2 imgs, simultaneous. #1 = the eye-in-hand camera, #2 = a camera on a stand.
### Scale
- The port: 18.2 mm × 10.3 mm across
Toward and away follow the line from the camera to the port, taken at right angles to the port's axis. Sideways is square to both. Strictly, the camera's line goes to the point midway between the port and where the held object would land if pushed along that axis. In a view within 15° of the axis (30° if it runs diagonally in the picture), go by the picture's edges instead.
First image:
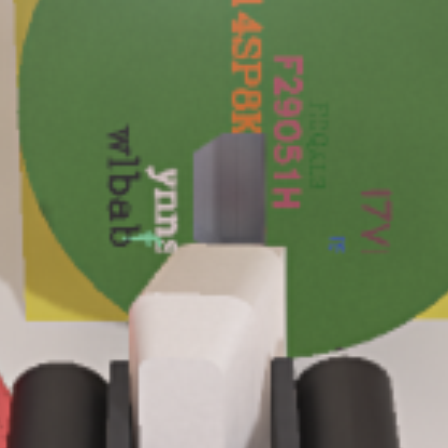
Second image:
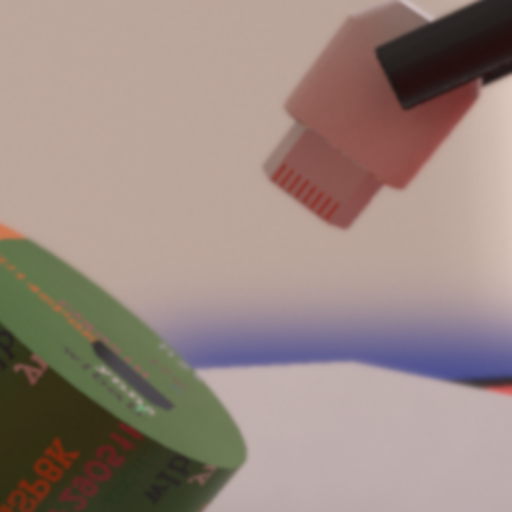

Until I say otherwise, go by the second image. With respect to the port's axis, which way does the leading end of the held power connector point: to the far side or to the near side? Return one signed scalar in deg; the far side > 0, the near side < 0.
11
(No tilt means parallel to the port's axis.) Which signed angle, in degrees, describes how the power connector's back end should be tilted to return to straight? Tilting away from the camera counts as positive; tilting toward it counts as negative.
+11°
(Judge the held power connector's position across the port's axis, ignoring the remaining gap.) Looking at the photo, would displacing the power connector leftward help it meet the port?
Yes
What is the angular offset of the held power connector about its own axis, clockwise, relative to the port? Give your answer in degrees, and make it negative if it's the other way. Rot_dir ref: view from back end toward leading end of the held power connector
-1
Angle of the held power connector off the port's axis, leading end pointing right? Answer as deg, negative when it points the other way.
1
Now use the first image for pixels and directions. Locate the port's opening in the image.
[230, 196]
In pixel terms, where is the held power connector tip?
[244, 318]
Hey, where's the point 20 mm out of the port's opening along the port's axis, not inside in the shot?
[233, 233]
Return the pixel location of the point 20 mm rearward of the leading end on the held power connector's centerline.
[212, 377]
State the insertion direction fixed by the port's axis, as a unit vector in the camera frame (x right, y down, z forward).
[-0.02, -0.29, 0.96]
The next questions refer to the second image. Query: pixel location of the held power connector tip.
[303, 198]
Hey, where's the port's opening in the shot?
[130, 375]
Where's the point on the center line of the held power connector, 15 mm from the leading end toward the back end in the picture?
[357, 128]
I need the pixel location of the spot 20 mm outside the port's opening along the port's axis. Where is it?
[199, 290]
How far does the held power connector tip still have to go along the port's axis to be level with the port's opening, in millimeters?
43.8 mm
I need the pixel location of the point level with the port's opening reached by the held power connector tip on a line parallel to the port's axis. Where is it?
[147, 389]
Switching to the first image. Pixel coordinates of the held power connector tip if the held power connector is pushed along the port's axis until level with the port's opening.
[234, 222]
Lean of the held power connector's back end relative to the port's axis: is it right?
No
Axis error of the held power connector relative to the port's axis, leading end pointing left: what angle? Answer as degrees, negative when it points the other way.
-11
